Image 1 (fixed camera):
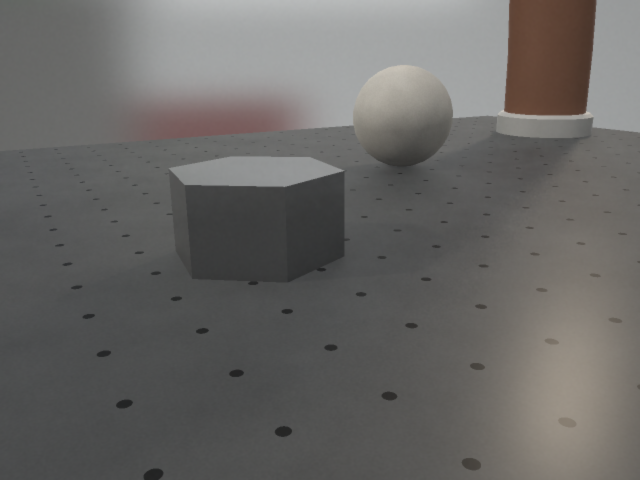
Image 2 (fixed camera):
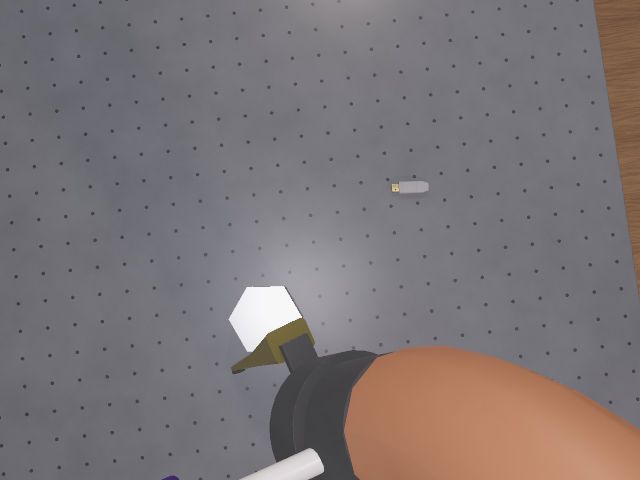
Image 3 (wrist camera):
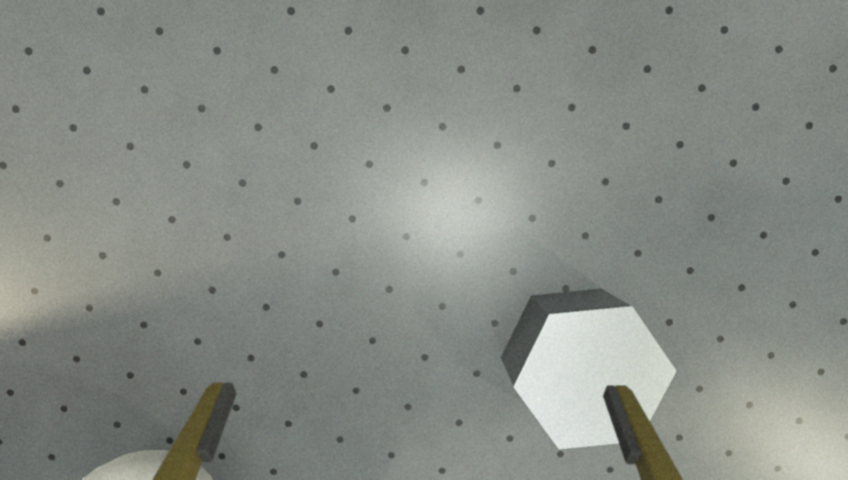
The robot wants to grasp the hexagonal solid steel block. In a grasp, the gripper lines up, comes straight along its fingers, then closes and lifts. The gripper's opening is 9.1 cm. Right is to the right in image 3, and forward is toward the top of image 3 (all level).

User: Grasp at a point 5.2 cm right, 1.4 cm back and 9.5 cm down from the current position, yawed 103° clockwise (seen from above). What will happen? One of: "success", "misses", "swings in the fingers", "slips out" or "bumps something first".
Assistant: slips out
